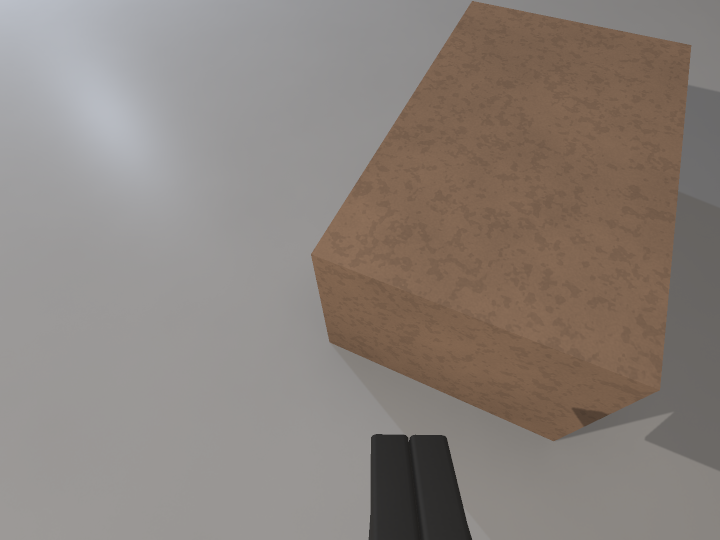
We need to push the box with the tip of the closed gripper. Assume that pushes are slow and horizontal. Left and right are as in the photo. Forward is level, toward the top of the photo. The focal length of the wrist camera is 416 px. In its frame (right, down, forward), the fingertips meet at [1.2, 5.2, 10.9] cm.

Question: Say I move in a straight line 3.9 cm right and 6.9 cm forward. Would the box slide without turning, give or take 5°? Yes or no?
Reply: Yes

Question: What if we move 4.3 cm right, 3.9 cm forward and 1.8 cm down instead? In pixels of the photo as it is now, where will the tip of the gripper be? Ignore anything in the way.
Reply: [519, 348]

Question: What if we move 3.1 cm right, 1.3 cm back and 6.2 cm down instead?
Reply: [480, 525]
